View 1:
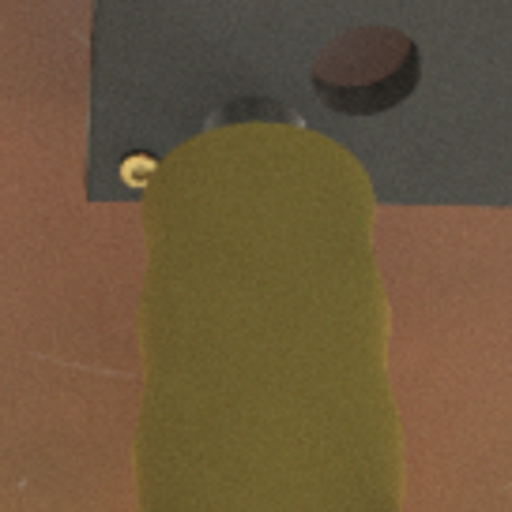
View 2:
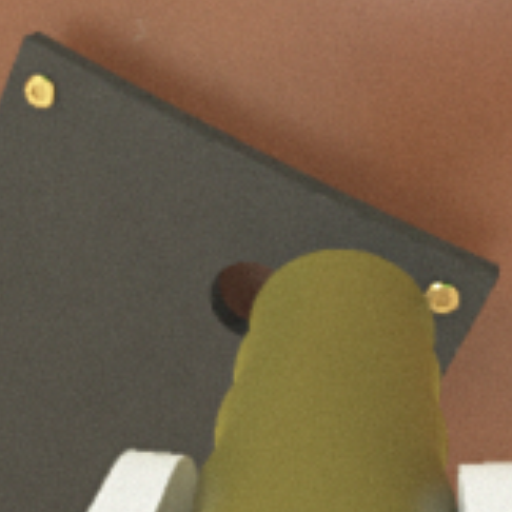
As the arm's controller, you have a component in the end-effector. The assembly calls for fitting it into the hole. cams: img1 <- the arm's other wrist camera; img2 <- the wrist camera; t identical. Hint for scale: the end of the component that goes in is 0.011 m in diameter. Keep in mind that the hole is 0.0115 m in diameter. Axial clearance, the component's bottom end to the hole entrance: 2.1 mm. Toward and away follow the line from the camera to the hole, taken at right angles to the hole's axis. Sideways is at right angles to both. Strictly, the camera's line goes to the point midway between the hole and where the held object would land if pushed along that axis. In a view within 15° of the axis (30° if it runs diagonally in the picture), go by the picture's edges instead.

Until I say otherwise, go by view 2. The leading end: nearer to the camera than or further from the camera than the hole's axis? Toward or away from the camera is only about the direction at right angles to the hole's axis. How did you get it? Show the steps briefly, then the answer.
View 2: leading end at [344, 303], hole at [251, 300]
View 1: leading end at [253, 135], hole at [367, 72]
Let g be the gap along the axis, d the offset away from view 2's camera, and s the offset to the right in view 2
s ≈ 11.2 mm
In view 2 it looks -5.8 mm out along the axis: 0.44 g + 0.89 d - 0.08 s = -5.8
In view 1 it looks 2.6 mm out along the axis: 0.61 g - 0.72 d - 0.32 s = 2.6
Solving: g = 2.3 mm, d = -6.6 mm
Answer: nearer

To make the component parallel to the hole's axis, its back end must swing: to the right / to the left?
left

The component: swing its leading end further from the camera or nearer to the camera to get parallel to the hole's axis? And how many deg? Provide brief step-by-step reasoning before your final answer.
Leading end at [344, 303]
30 mm back along its center line: [335, 404]
If it were straight, that would be at [305, 410]
The difference has a component of 16.3 px nearer to the camera
At about 8.02 px/mm, that's 16.3 / 8.02 = 2.0 mm
Its back end leans asin(2.0 / 30) = 4° that way, so its leading end points further from the camera
Answer: nearer, 4 degrees
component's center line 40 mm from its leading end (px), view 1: [269, 466]
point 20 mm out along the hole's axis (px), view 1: [409, 201]
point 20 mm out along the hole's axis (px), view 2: [214, 363]
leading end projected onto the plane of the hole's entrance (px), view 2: [347, 296]
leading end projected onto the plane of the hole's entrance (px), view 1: [251, 122]
